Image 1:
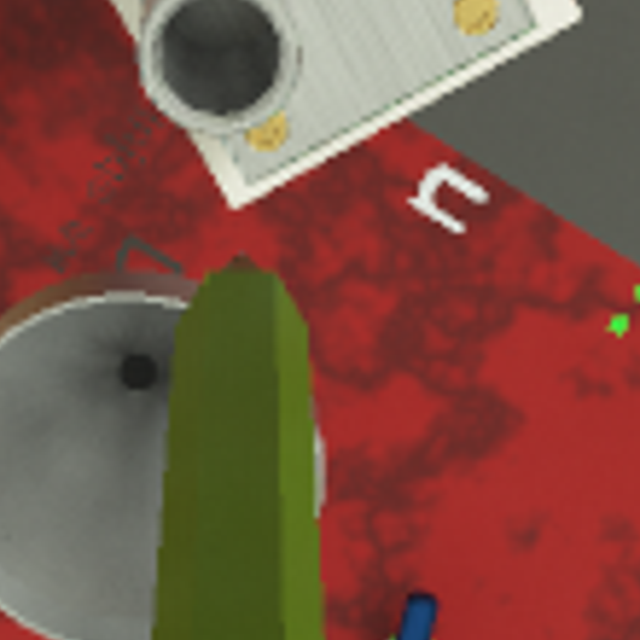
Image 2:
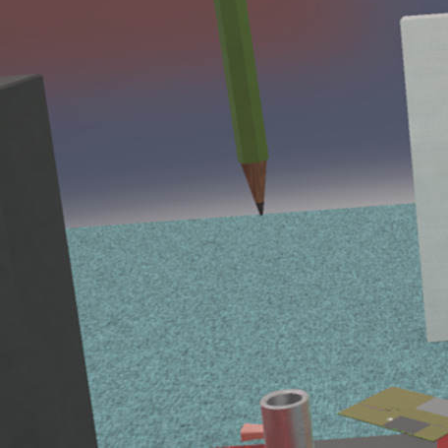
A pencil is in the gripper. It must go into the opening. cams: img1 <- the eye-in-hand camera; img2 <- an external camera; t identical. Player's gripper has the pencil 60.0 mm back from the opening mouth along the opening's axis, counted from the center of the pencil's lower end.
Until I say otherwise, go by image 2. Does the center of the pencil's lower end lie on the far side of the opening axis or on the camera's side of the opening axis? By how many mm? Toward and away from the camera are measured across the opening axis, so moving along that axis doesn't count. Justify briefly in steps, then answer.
Image 2: leading end at (261, 215), opening at (284, 398)
Image 1: leading end at (242, 258), opening at (219, 56)
Let g be the gap along the axis, d the offset away from image 2's camera, and s the offset to the right in image 2
s ≈ -0.7 mm
In image 2 it looks 56.5 mm out along the axis: 0.93 g + 0.36 d = 56.5
In image 1 it looks 2.0 mm across the axis (right is positive): 0.94 d - 0.35 s = 2.0
Solving: g = 60.0 mm, d = 1.9 mm
So: Far side, 1.9 mm
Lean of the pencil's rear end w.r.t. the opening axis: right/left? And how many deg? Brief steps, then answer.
Leading end at (261, 215)
50 mm back along its center line: (238, 55)
If it were straight, that would be at (243, 54)
The difference has a component of 5.4 px left
At about 3.37 px/mm, that's 5.4 / 3.37 = 1.6 mm
Its rear end leans asin(1.6 / 50) = 2° that way, so its leading end points right
So: Left, 2 degrees
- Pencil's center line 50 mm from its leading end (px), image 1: (239, 482)
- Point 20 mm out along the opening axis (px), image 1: (218, 115)
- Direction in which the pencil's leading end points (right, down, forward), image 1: [0.01, -0.44, 0.90]
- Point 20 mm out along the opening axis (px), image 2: (277, 338)
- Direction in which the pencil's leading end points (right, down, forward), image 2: [0.10, 0.97, 0.23]
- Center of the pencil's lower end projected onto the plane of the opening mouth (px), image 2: (282, 396)
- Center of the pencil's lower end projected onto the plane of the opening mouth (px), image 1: (240, 57)
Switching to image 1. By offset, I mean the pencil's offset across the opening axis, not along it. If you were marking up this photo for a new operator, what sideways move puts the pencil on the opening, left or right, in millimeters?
Left, 2.0 mm
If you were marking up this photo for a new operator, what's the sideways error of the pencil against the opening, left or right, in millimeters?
Right, 2.0 mm
